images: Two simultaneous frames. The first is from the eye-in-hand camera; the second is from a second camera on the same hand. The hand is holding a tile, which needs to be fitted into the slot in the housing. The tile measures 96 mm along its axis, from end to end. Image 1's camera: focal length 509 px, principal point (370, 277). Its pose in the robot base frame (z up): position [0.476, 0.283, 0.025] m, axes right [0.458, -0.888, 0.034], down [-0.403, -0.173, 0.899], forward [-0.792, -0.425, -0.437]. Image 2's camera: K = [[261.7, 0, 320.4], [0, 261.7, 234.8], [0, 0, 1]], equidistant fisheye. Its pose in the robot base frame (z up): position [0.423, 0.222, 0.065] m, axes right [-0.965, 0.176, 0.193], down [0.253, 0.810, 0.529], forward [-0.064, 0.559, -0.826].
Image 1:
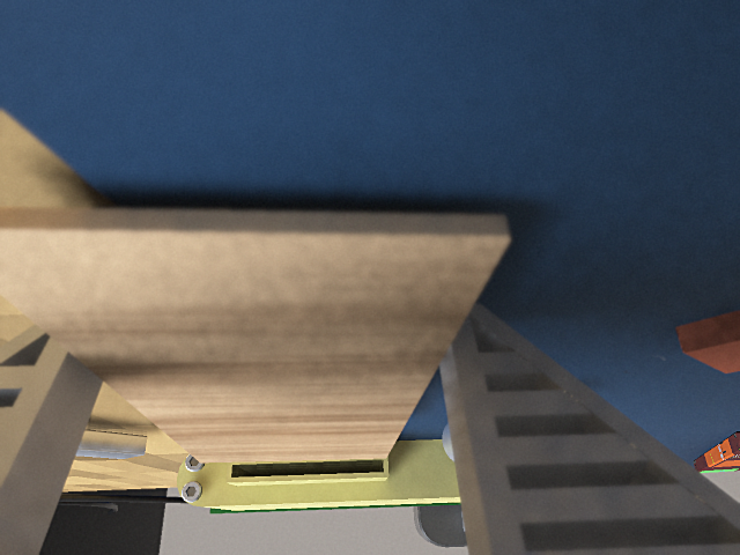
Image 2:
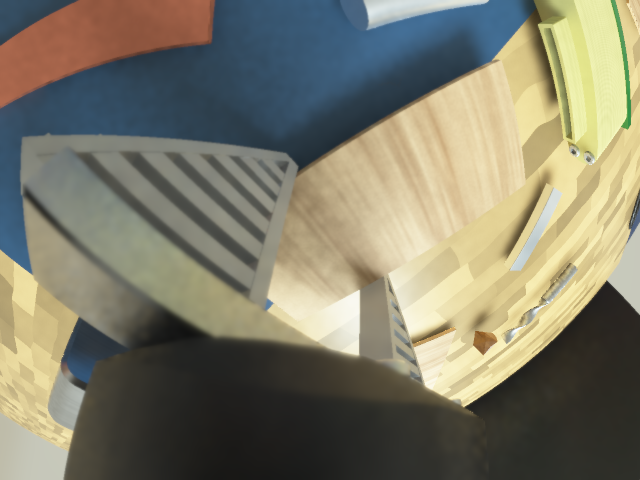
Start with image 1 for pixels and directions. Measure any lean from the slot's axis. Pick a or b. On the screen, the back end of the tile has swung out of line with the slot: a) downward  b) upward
b
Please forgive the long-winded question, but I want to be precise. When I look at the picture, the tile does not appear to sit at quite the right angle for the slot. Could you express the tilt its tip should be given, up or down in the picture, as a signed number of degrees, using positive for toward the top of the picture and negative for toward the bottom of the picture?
+4°
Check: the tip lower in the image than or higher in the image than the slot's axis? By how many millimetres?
0.2 mm lower
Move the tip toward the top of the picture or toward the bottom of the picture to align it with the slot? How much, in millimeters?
0.2 mm up
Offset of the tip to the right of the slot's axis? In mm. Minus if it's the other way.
0.1
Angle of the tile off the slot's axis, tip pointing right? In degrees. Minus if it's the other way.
-4
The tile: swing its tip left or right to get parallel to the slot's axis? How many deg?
4° right
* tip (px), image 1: (295, 455)
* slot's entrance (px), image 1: (307, 468)
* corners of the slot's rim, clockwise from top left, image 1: (232, 464), (383, 459), (383, 472), (231, 477)
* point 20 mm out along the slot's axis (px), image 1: (300, 460)
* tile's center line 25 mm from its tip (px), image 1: (288, 431)
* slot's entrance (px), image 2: (562, 87)
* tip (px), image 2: (516, 127)
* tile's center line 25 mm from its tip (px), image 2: (458, 163)
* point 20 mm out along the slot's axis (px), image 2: (536, 109)
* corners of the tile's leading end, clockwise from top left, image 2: (495, 59), (501, 59), (526, 183), (521, 180)
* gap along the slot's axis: 32.8 mm
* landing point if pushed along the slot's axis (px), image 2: (562, 87)
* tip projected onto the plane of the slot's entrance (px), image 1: (308, 469)
